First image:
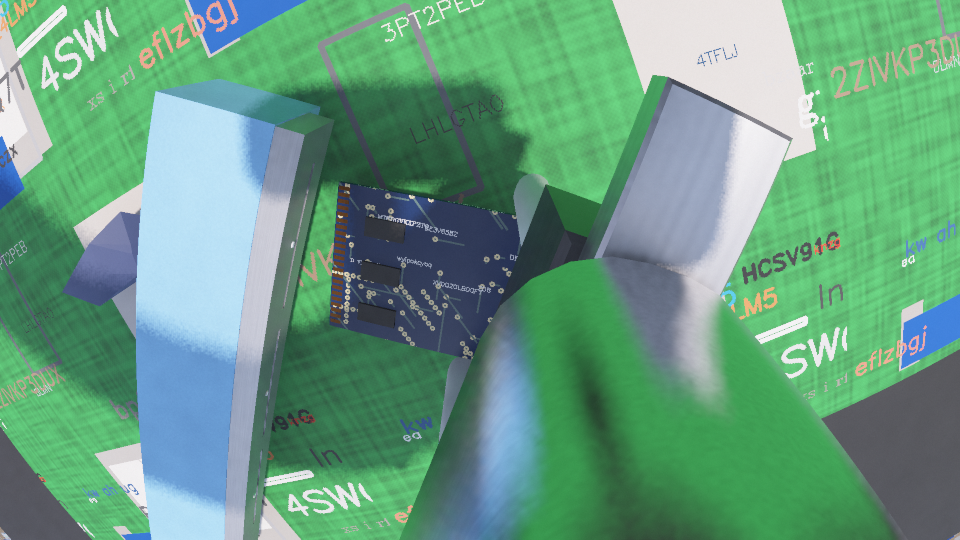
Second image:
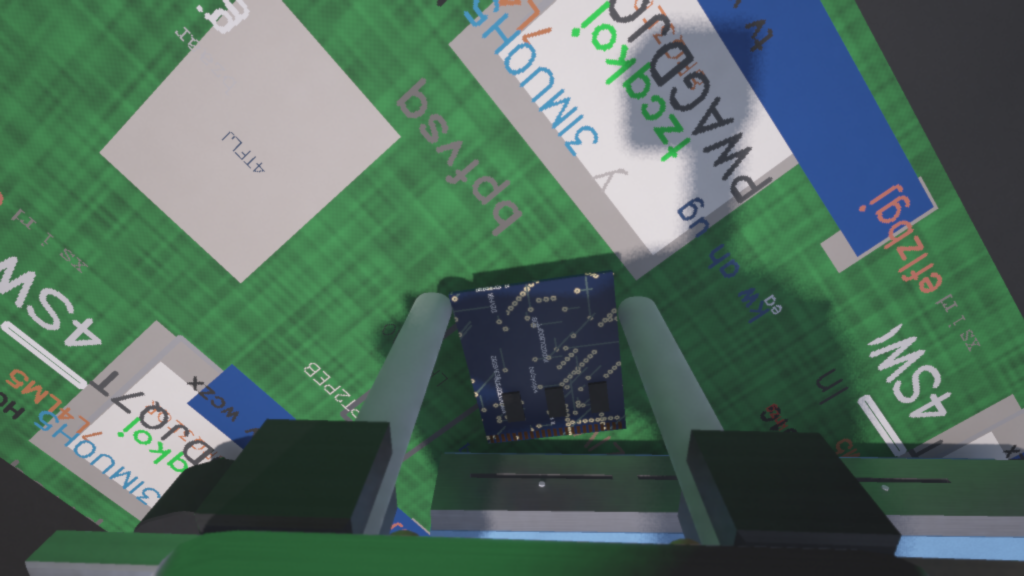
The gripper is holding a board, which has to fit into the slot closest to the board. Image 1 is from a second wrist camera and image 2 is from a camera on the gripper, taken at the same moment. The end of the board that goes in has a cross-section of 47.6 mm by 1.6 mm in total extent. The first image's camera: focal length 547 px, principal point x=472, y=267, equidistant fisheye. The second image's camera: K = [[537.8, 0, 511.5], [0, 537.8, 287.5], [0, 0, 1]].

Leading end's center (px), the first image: x=333, y=256
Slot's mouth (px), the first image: x=296, y=239
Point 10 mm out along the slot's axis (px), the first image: x=327, y=250
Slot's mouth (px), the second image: x=541, y=476
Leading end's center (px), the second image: x=556, y=435
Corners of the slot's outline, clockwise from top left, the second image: x=470, y=473, x=612, y=474, x=613, y=479, x=469, y=477
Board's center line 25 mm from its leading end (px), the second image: x=546, y=379
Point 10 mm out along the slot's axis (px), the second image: x=542, y=452
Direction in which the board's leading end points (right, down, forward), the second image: [0.17, 0.85, 0.50]
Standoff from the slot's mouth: 10.7 mm
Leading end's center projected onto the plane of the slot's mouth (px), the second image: x=555, y=460
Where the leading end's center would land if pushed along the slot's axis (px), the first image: x=302, y=245
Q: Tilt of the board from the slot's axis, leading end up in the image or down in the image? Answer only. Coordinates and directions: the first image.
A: Down
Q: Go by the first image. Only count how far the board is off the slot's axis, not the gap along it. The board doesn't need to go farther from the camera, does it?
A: No, it doesn't.
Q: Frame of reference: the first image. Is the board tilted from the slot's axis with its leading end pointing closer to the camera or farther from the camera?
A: Farther
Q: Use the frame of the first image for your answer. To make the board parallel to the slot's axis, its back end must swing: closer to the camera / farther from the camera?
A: Farther
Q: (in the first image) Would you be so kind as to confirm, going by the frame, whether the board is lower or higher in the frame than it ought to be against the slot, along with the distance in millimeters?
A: Lower, 1.2 mm
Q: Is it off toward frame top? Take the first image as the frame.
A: No
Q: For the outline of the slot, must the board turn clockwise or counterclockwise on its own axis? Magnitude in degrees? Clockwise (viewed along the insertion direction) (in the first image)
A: 1° counterclockwise
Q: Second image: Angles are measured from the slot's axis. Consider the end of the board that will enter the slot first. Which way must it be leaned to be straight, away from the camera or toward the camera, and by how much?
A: Toward the camera, 10°
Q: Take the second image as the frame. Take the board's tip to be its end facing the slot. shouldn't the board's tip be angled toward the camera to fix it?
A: yes
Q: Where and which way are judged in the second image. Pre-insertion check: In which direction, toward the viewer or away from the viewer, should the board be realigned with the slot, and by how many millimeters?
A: Toward the viewer, 8.6 mm
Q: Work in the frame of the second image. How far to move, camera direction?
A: 8.6 mm toward the camera.
